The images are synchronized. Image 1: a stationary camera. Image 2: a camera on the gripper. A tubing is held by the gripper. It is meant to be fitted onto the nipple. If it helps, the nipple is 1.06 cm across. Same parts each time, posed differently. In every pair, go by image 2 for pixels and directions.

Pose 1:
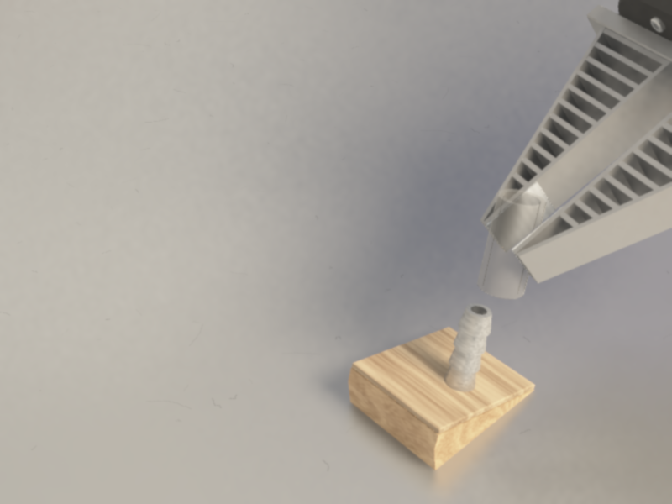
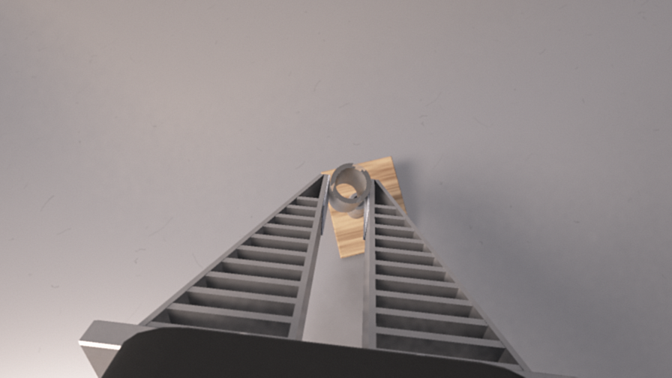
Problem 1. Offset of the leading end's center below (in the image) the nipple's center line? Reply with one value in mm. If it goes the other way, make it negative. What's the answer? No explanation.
0

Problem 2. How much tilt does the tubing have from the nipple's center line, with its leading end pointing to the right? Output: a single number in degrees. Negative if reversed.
-4

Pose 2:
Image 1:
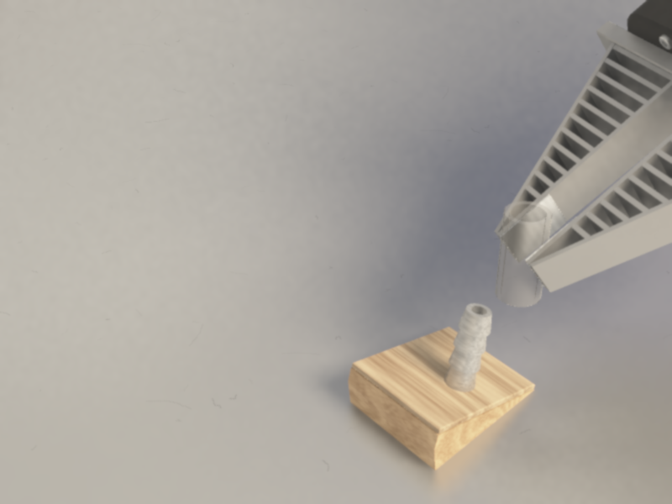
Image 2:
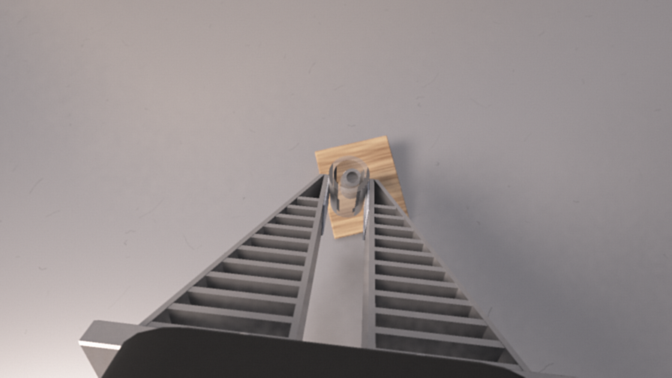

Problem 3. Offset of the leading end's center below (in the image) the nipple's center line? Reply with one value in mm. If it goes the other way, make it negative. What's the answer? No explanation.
12

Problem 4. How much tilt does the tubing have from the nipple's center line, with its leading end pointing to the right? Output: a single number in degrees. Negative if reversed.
-1
